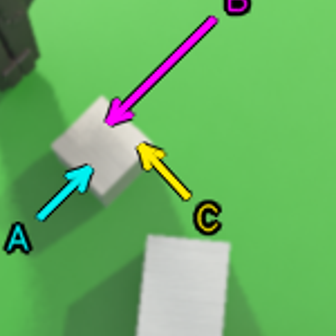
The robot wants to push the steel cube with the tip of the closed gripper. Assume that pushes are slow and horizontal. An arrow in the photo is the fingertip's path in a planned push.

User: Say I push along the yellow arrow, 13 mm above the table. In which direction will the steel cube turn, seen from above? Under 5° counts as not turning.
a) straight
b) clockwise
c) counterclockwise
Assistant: c
